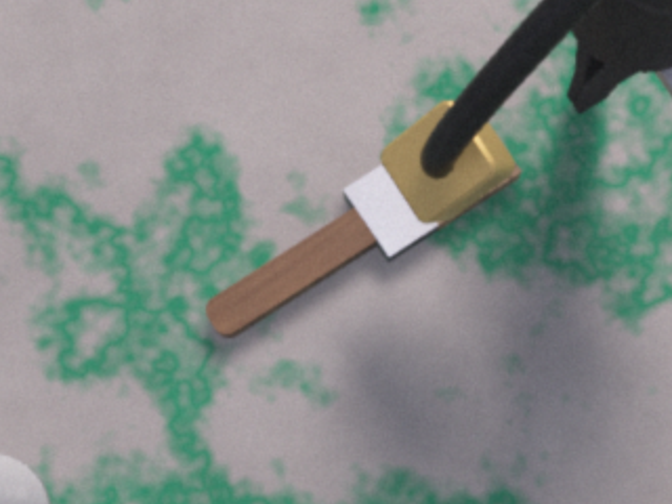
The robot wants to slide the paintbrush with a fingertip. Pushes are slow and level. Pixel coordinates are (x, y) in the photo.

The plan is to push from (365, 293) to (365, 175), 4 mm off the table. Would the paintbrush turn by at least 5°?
Yes
